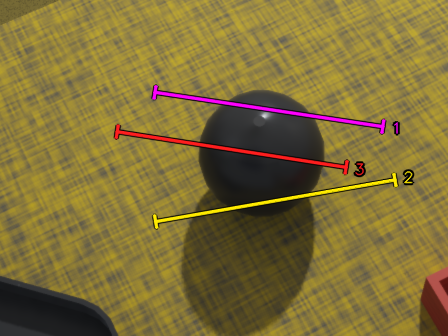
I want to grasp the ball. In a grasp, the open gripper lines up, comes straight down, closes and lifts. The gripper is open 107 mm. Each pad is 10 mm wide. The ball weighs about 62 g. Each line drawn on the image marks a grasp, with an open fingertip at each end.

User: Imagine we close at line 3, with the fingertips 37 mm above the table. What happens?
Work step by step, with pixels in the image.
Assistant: Open fingertips: (117, 131) and (346, 167)
Way in: clear.
The fingers overlap it by 22 mm from their tips.
Width at the pads: 56 mm
Once gripped, the pads press on it about 10° from head-on.
Weight: about 62 g
Center of mass: (261, 153), 5 mm horizontally from the middle of where it's gripped
The pads can hold that.
Answer: It's held firmly, and lifts cleanly.
